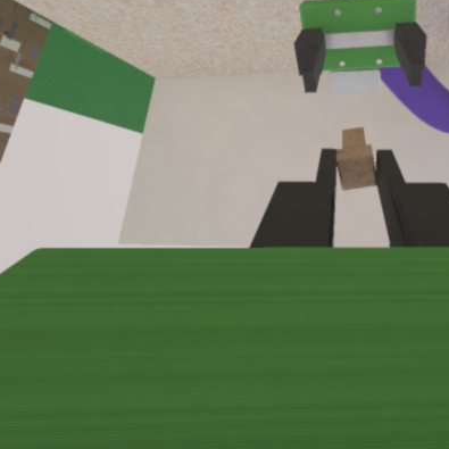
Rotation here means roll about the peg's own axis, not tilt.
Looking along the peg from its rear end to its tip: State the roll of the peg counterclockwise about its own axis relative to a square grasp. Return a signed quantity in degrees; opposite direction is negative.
11
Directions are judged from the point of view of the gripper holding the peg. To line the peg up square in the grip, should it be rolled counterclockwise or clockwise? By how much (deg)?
clockwise, 11°
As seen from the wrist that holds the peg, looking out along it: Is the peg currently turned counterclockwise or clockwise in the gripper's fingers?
counterclockwise
